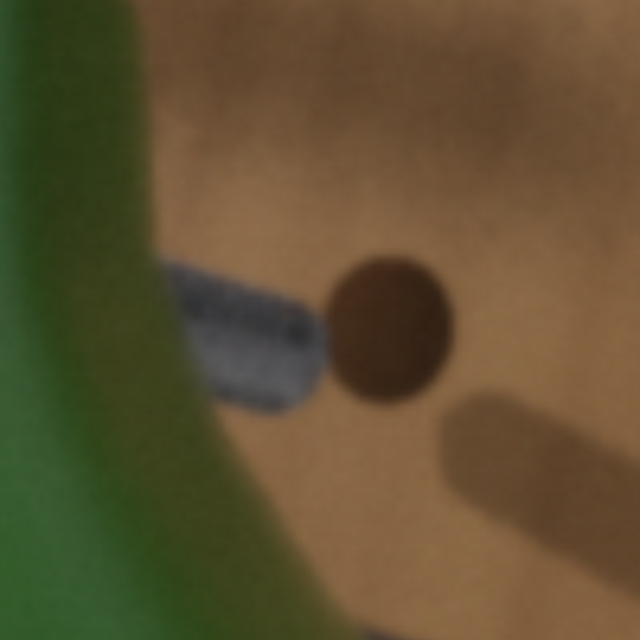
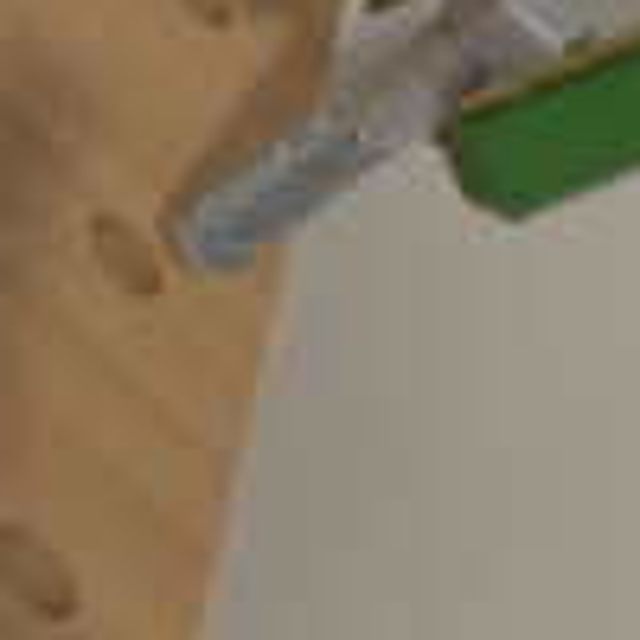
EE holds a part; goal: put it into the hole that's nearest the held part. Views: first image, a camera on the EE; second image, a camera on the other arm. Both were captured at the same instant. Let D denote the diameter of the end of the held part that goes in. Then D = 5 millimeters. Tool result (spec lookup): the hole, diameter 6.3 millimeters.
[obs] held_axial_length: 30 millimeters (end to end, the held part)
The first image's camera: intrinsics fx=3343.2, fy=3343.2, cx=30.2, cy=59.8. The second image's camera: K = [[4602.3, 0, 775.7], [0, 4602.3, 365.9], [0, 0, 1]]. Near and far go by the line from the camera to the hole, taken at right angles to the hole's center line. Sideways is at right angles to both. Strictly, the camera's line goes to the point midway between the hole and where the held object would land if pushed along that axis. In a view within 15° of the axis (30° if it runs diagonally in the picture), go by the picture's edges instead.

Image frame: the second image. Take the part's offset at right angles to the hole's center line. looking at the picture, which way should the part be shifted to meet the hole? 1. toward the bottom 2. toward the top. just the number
2

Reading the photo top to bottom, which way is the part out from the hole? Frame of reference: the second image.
Toward the bottom

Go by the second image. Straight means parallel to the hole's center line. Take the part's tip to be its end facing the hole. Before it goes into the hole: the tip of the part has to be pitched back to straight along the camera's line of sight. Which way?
Toward the lens
